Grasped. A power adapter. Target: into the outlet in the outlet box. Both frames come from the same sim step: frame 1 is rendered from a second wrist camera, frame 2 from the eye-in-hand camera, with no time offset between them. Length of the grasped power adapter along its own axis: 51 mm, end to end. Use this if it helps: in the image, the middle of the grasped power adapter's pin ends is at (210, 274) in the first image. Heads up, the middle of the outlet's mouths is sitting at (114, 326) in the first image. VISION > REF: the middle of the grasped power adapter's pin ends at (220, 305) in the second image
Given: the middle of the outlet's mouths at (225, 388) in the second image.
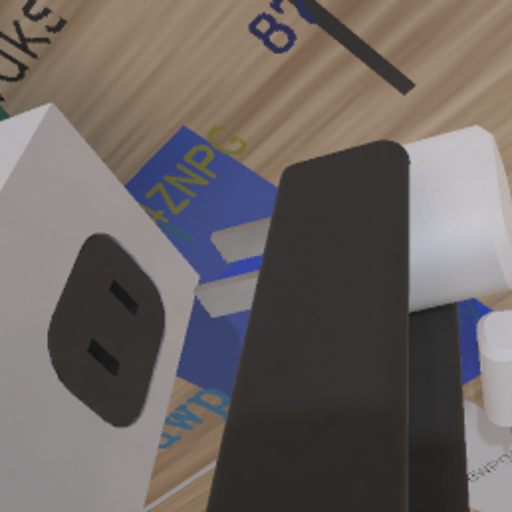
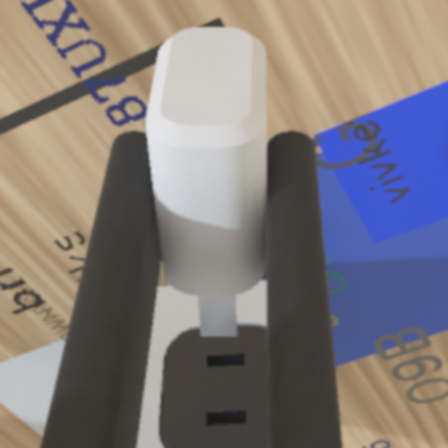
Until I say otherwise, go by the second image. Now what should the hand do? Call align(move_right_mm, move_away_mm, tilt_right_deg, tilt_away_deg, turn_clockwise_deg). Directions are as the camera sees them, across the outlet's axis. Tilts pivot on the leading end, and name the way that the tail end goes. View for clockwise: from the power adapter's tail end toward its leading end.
align(-0.7, -5.7, -2, 2, -2)
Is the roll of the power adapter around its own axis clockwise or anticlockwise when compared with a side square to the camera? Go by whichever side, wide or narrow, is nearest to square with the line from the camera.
clockwise
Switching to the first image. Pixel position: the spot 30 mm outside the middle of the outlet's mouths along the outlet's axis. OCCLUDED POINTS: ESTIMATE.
(274, 278)
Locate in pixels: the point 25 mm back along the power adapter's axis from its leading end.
(348, 239)
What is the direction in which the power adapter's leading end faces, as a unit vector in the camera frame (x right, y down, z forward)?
[-0.95, 0.25, 0.20]
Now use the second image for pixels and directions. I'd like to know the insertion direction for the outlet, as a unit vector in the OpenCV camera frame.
[0.04, 0.79, 0.61]
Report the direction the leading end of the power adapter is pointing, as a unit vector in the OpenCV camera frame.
[0.00, 0.78, 0.63]
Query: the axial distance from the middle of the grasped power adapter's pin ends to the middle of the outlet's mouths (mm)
17.1
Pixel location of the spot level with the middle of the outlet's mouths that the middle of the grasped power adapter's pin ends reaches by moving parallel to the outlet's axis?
(226, 363)
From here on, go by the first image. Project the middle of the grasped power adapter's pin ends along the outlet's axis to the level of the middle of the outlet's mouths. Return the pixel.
(123, 301)
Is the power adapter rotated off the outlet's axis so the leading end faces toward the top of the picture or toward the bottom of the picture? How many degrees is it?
3 degrees up
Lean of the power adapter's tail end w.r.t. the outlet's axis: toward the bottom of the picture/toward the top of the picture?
down
